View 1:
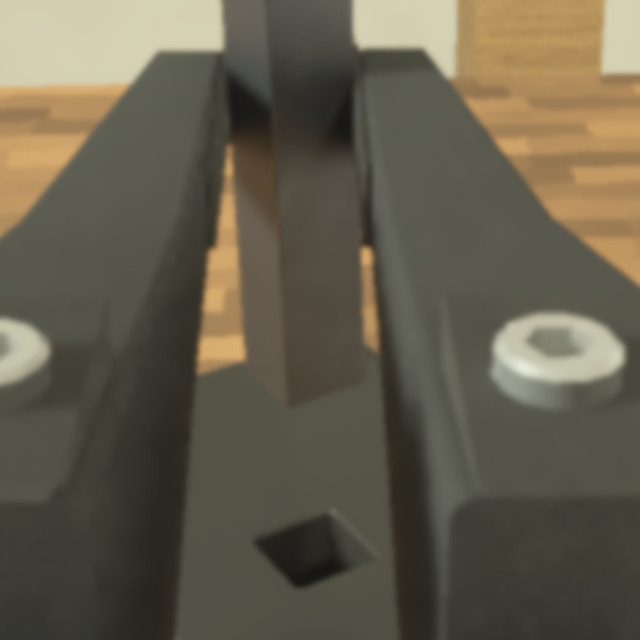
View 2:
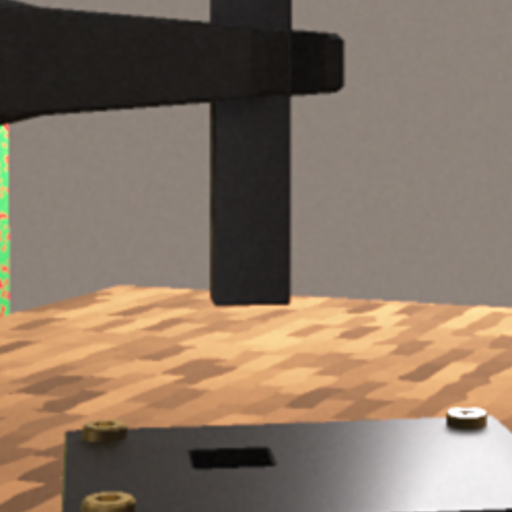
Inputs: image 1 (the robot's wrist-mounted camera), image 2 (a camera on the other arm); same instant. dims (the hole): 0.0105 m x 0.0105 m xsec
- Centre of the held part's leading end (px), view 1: (305, 375)
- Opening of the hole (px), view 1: (314, 547)
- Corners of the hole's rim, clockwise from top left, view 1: (251, 537), (329, 508), (378, 556), (297, 588)
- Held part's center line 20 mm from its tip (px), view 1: (296, 210)
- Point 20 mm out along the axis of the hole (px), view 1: (312, 393)
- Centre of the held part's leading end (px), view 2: (249, 301)
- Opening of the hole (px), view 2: (232, 457)
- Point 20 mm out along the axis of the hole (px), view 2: (232, 309)
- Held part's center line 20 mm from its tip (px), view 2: (249, 151)
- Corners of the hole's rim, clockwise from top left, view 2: (190, 450), (266, 447), (275, 465), (195, 469)
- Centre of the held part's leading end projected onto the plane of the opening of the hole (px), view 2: (248, 458)
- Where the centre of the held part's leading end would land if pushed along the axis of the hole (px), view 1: (307, 535)
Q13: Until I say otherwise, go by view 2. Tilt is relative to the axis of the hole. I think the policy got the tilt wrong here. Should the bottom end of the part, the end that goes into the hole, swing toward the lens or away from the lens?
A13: away
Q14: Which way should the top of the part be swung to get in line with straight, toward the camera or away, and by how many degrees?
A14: Toward the camera, 2°
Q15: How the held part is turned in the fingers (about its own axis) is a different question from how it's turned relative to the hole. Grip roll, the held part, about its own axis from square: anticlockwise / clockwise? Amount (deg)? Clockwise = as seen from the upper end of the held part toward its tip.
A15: 30° anticlockwise
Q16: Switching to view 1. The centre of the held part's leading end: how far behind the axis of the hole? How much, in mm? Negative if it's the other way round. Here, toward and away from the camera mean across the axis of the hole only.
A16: 2
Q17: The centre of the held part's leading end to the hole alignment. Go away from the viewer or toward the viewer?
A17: Toward
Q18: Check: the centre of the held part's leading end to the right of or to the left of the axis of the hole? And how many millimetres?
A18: 1 mm left
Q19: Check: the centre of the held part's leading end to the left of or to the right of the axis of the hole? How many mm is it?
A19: 1 mm left
